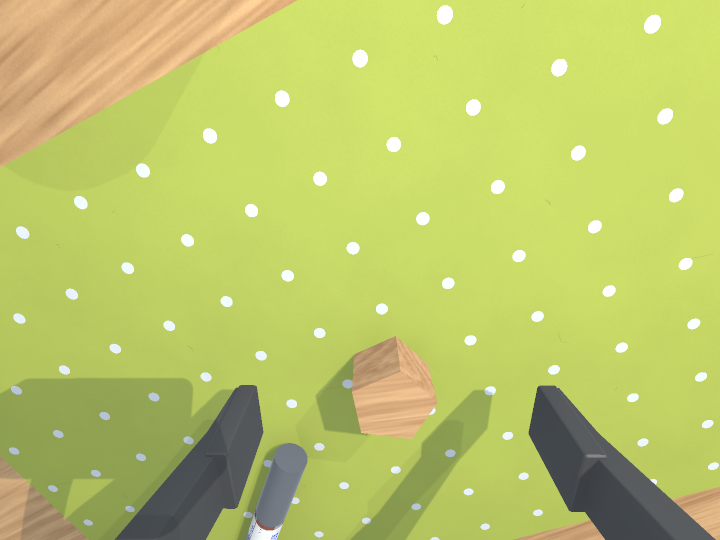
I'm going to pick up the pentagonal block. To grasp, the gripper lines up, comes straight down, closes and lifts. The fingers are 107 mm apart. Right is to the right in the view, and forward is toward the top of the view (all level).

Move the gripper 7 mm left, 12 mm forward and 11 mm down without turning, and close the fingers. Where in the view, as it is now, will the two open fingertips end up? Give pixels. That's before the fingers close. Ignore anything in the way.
(247, 367) and (508, 367)

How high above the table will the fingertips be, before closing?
13 mm

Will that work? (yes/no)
yes
